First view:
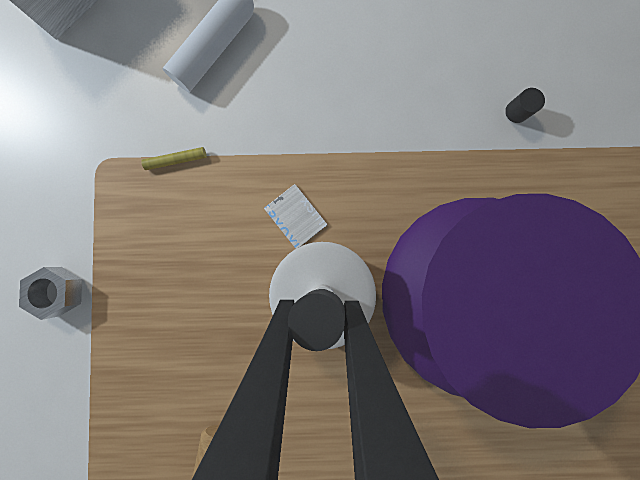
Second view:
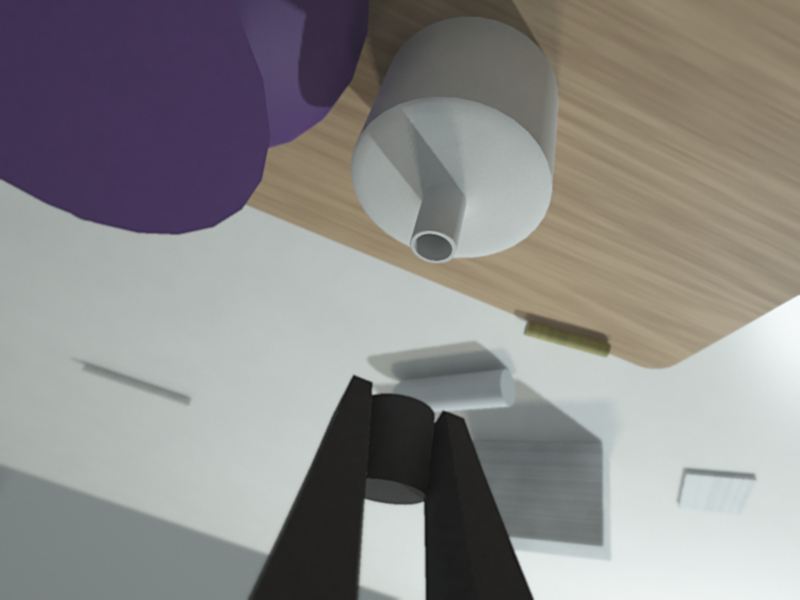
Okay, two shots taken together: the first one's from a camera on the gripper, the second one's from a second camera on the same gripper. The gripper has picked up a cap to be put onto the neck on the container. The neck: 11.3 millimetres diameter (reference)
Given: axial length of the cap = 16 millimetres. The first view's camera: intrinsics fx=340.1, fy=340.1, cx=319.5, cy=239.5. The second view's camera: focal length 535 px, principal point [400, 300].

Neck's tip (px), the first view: [323, 299]
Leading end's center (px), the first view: [321, 313]
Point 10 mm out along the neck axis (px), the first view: [323, 302]
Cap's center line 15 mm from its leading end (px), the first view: [316, 321]
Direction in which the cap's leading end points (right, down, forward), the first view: [0.09, 0.07, 0.99]
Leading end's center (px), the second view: [397, 409]
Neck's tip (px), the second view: [433, 247]
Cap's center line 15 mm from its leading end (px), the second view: [385, 488]
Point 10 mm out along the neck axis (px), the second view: [425, 279]
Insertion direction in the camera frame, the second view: [0.22, -0.78, 0.59]
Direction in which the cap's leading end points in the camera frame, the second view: [0.14, -0.81, 0.57]
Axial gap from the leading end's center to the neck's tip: 42.2 mm
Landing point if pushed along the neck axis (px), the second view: [436, 250]
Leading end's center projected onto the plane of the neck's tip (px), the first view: [320, 298]
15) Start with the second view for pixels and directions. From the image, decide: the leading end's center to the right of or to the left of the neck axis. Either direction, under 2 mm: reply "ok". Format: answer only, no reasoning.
ok
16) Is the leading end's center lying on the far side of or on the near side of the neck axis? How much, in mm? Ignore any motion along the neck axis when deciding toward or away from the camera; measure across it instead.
Far side, 0.7 mm
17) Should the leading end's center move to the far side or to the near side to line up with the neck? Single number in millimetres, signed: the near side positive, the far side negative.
0.7
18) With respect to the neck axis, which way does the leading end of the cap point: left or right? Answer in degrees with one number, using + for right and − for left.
-5
